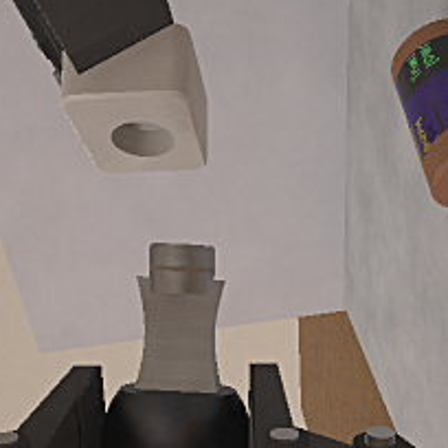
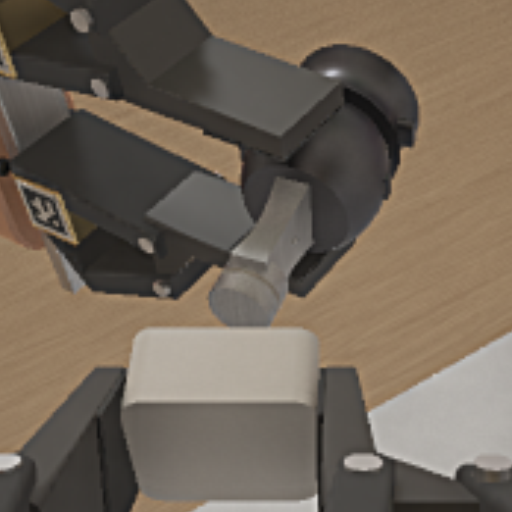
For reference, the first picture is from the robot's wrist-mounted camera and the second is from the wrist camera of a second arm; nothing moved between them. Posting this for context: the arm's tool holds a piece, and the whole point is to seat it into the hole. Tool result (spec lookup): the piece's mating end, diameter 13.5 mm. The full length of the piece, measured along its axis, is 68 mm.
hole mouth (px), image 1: [143, 140]
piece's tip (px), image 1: [182, 245]
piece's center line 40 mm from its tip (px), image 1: [177, 436]
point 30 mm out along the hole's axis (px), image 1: [140, 270]
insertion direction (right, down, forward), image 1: [-0.02, -0.97, 0.22]
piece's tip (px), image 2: [238, 312]
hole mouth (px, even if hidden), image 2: [237, 381]
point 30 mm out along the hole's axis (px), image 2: [248, 262]
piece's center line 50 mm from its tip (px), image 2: [329, 150]
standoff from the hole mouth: 25.9 mm
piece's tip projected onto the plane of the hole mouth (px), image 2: [228, 415]
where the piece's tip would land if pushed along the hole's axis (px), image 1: [184, 131]
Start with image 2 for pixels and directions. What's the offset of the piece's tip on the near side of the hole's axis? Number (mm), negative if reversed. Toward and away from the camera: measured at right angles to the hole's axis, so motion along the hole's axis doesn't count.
-9.6
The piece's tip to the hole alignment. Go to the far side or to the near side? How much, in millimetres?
near side, 9.6 mm
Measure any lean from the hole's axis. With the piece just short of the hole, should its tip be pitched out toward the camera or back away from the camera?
Out toward the camera
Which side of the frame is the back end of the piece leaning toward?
Right
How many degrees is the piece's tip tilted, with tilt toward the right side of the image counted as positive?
-20°
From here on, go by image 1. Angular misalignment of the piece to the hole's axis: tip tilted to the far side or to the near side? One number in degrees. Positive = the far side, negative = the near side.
-21
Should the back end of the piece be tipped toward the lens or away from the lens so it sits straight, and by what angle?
Toward the lens, 21°
